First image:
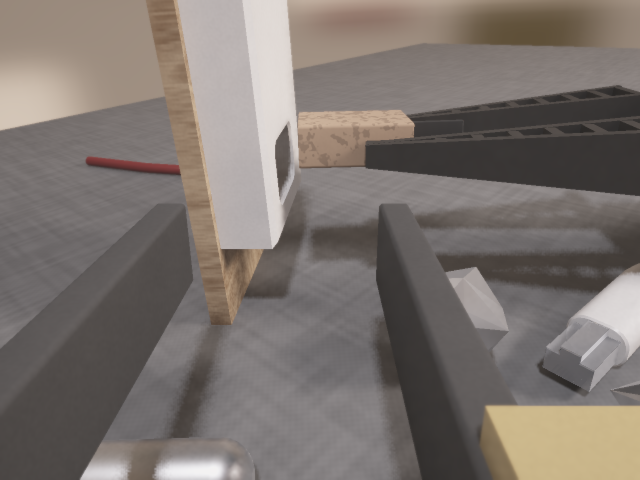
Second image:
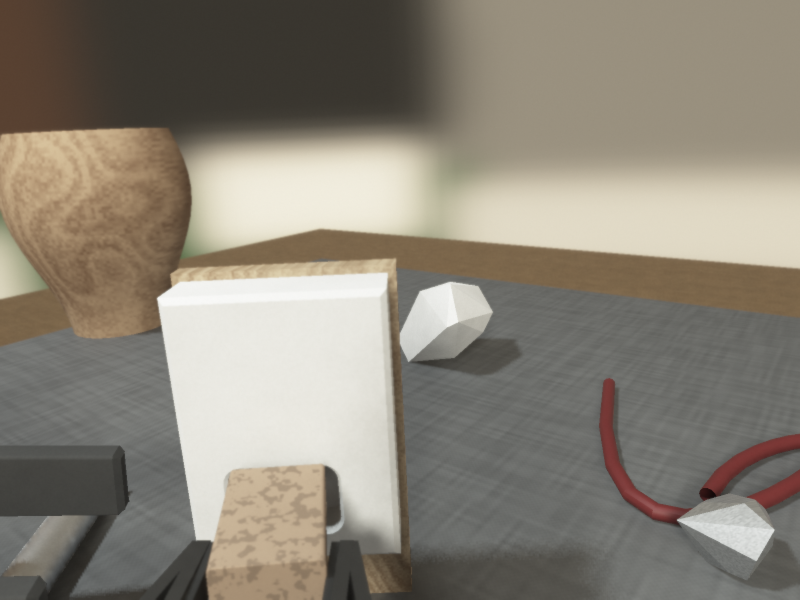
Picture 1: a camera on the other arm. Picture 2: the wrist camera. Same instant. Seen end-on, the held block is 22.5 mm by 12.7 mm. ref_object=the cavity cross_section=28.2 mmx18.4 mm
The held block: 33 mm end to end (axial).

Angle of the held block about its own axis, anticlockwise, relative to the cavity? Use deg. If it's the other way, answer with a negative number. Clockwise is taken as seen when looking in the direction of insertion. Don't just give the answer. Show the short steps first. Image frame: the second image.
Across its leading end, its midline runs from (232, 492) to (325, 485)
Matched to the cavity, that would run from (232, 493) to (325, 483)
So it's rolled about 3° clockwise
Final answer: -3
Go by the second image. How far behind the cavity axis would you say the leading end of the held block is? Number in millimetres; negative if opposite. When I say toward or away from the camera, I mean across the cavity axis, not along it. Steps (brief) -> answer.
The second image: leading end at (279, 488), cavity at (284, 501)
The first image: leading end at (298, 139), cavity at (285, 161)
Let g be the gap along the axis, d the offset away from the second image's camera, and s the offset to the right in the second image
s ≈ -2.2 mm
In the second image it looks -2.6 mm out along the axis: 0.58 g + 0.81 d + 0.01 s = -2.6
In the first image it looks 4.3 mm out along the axis: 0.98 g - 0.01 d + 0.18 s = 4.3
Solving: g = 4.7 mm, d = -6.6 mm
Final answer: -6.6
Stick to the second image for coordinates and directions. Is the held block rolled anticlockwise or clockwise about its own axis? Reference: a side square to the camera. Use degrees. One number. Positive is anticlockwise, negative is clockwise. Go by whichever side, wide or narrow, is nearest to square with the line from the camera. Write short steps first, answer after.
Across its leading end, its midline runs from (232, 492) to (325, 485)
Square to the camera, that would run from (232, 486) to (325, 491)
So it's rolled about 8° anticlockwise
Final answer: 8
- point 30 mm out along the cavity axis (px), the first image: (381, 159)
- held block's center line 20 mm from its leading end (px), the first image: (363, 137)
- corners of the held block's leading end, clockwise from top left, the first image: (298, 111), (300, 150), (299, 169), (297, 125)
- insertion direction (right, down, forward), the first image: [-0.99, 0.01, 0.11]
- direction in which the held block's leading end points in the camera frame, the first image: [-1.00, 0.03, -0.02]
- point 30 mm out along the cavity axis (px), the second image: (258, 587)
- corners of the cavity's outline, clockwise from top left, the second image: (225, 472), (336, 467), (341, 530), (233, 534)
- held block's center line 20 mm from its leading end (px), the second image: (273, 544)
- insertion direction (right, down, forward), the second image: [0.00, -0.27, 0.96]
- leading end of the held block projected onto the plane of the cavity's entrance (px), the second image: (282, 477)
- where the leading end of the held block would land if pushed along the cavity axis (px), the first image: (283, 139)
